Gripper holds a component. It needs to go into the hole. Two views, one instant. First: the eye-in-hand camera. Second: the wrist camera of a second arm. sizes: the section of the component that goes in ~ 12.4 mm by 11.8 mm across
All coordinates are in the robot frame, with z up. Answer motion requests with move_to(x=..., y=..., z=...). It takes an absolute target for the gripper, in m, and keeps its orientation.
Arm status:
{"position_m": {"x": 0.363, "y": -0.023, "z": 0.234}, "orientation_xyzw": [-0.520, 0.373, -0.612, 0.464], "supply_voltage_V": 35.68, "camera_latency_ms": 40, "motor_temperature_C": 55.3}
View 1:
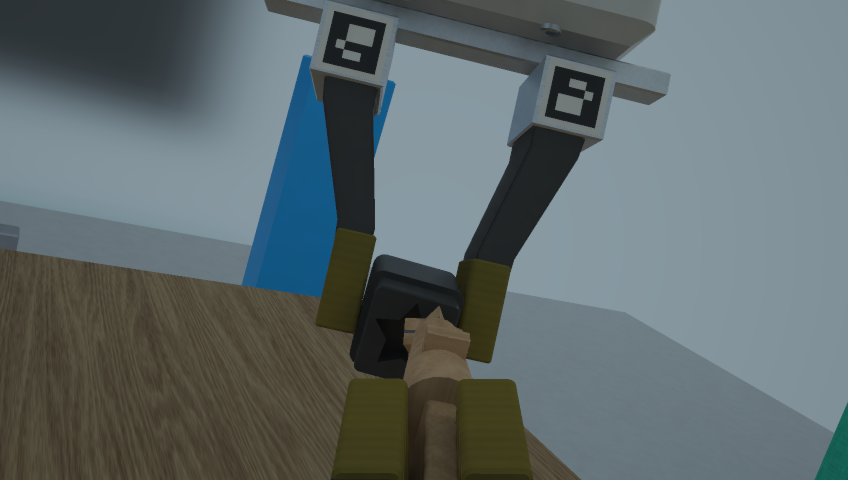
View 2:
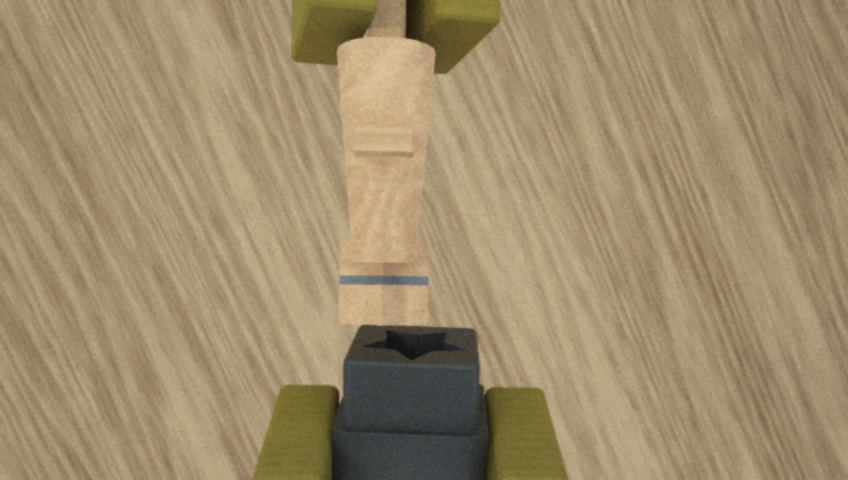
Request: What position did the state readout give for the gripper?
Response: {"x": 0.363, "y": -0.023, "z": 0.234}
